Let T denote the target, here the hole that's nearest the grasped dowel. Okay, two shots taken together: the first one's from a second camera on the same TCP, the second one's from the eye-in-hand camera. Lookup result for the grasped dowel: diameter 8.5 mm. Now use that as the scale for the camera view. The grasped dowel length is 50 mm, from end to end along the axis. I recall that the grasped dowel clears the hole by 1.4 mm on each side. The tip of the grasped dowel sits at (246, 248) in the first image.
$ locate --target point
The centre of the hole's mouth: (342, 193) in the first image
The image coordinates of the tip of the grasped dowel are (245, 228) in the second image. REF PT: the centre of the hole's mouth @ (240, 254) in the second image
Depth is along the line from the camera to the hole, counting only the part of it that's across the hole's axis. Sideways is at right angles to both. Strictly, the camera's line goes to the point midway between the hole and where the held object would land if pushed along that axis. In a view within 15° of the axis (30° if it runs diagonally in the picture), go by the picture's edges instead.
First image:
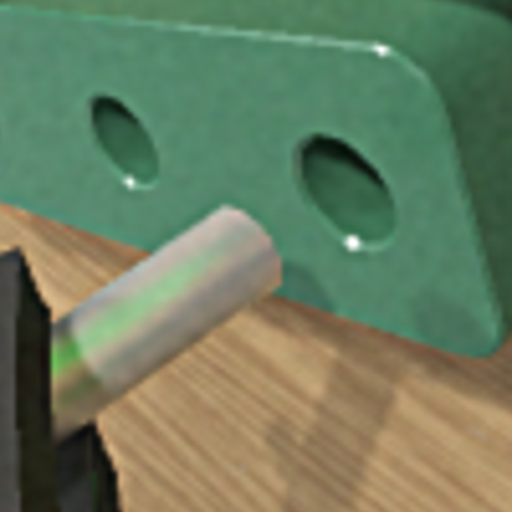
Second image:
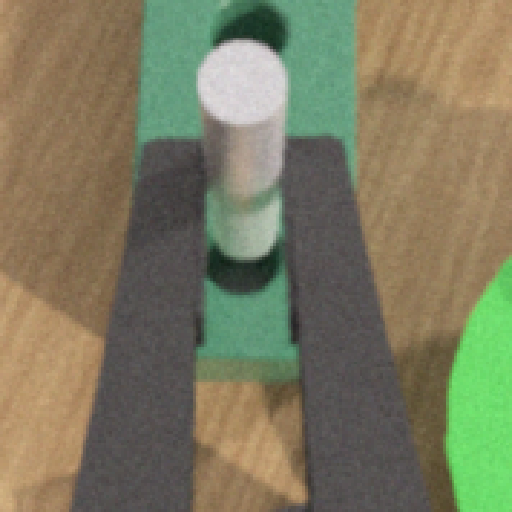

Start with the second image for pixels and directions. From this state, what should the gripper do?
It's lined up and straight, so guide it straight in.
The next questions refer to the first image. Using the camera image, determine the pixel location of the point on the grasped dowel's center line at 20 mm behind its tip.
(75, 368)
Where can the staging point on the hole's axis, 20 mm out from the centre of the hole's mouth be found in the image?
(182, 306)
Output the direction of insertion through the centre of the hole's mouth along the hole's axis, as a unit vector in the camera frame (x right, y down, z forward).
[0.81, -0.48, 0.35]
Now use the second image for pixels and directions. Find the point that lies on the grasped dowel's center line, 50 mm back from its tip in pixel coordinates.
(242, 83)
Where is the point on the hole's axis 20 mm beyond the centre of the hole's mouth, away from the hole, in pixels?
(239, 214)
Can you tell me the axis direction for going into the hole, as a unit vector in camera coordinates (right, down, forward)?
[-0.04, 0.30, 0.95]
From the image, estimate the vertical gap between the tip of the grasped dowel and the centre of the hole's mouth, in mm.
11.4 mm
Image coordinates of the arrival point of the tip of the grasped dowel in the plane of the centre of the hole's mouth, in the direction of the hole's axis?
(245, 250)
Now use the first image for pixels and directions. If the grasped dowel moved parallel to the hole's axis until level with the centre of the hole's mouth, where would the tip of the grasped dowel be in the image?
(336, 186)
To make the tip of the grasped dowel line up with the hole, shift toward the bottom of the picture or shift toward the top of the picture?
down
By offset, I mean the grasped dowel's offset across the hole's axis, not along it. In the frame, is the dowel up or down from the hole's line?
It's up from the line in the frame.
